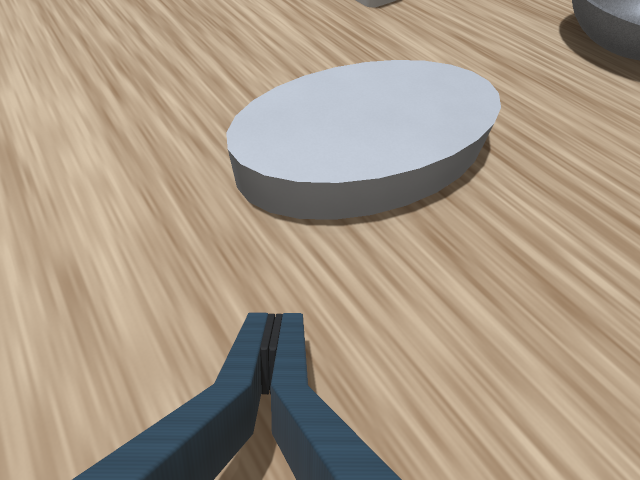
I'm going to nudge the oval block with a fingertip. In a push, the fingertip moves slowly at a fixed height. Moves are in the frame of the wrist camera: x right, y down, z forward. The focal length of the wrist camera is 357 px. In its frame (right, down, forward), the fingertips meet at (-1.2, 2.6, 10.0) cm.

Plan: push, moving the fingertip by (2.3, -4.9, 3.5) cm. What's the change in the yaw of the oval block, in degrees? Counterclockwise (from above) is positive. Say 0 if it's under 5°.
0
